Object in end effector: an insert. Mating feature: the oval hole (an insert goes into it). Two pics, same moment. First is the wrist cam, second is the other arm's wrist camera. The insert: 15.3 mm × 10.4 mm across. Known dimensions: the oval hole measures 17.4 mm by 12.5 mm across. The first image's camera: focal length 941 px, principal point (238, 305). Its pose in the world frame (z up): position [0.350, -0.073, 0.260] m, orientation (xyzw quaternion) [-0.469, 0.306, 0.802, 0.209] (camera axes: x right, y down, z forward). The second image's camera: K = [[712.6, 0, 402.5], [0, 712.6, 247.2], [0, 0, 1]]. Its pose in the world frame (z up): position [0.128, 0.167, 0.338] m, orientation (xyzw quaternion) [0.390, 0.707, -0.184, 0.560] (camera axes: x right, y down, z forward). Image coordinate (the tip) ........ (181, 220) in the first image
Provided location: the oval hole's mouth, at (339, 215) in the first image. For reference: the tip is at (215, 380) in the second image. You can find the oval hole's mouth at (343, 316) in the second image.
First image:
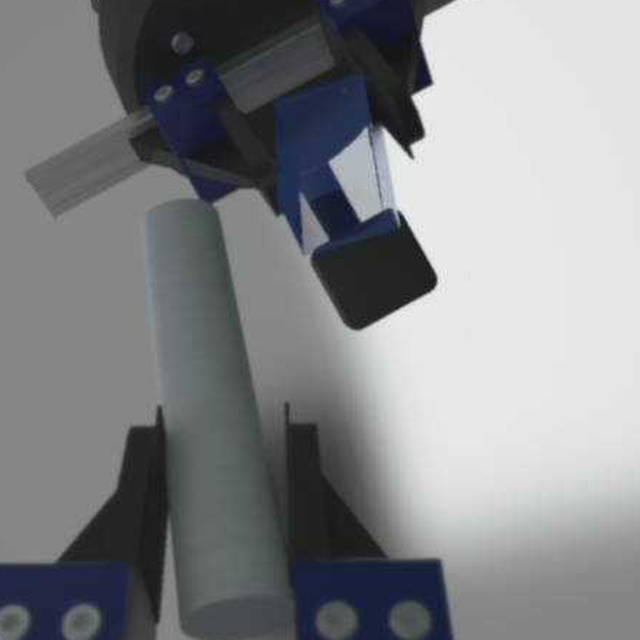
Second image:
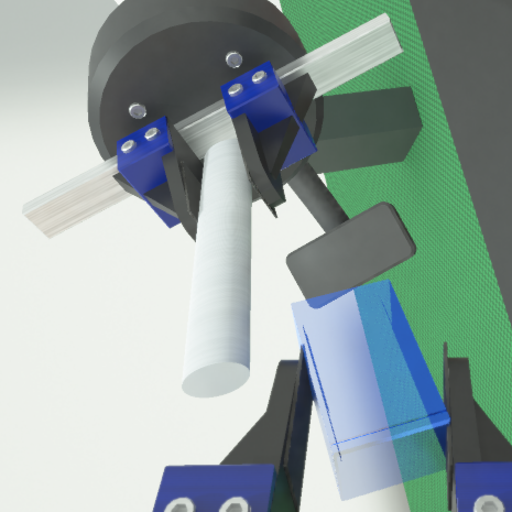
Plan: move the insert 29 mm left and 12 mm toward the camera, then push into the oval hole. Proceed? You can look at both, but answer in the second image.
Not yet. That move goes the wrong way. Tilt the insert's tail end 9° left, pivoting on its tip. Roll it 19° counterclockwise, as seen from its tail end. Shift the insert 29 mm right and 12 mm toward the camera. Then slide it straight in.
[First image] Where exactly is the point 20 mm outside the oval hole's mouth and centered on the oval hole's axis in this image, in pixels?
(346, 285)
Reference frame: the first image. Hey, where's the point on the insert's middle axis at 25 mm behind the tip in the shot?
(193, 304)
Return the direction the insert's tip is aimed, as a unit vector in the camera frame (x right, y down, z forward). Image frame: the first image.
[-0.13, -0.65, 0.75]
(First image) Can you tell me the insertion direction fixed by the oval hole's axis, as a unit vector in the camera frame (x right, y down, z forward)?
[0.01, -0.71, 0.70]
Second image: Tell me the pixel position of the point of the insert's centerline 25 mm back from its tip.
(220, 297)
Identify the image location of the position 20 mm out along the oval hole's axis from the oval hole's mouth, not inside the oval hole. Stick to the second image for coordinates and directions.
(322, 254)
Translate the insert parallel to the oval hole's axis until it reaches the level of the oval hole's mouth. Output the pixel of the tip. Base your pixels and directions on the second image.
(217, 389)
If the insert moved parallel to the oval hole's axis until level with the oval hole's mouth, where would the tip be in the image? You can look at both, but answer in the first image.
(181, 212)
